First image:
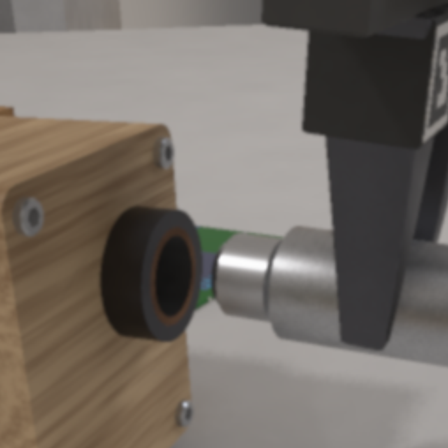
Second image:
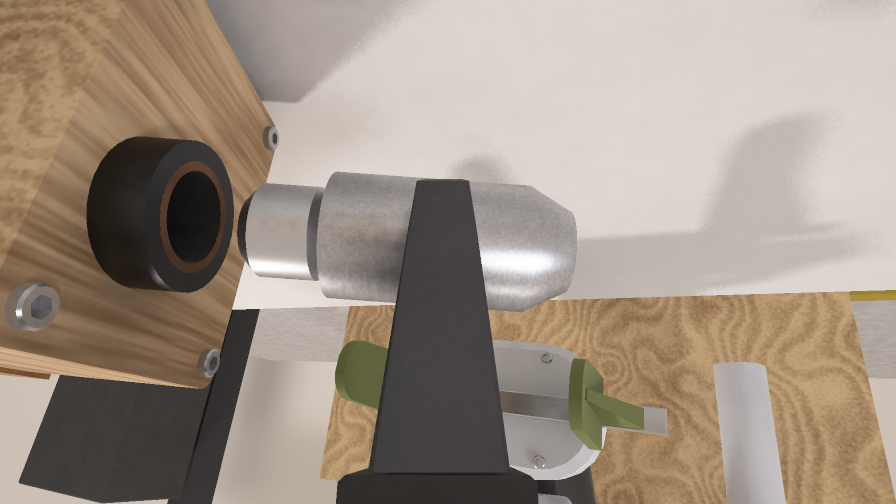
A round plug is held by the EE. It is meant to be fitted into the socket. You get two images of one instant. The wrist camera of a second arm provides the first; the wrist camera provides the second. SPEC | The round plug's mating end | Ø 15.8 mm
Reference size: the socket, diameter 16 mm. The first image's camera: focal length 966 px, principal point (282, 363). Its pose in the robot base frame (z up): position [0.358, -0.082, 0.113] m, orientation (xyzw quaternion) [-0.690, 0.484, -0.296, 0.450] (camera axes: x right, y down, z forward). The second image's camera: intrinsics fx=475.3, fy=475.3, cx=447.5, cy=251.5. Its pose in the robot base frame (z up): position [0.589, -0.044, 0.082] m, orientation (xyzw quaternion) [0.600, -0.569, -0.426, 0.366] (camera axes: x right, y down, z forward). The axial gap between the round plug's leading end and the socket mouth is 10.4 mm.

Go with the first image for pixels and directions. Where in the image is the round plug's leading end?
(223, 273)

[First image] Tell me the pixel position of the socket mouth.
(174, 276)

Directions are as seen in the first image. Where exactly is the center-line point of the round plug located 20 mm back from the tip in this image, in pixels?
(321, 287)

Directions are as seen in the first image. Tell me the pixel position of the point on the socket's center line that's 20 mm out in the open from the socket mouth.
(269, 286)

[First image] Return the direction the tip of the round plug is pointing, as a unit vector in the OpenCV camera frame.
[-0.92, -0.17, 0.35]

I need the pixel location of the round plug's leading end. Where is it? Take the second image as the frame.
(251, 229)

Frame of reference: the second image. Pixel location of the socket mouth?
(196, 217)

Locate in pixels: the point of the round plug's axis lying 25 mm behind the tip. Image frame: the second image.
(399, 239)

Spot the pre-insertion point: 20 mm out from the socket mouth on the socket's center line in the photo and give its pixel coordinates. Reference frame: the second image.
(310, 227)

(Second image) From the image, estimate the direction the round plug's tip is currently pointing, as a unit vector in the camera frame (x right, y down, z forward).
[-1.00, -0.07, 0.00]

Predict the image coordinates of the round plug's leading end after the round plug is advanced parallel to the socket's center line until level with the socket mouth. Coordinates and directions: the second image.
(191, 224)

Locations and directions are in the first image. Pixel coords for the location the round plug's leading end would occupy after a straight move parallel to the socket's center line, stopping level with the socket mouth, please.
(174, 267)

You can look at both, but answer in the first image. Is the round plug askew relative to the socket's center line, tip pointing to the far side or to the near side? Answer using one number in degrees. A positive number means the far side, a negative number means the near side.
1
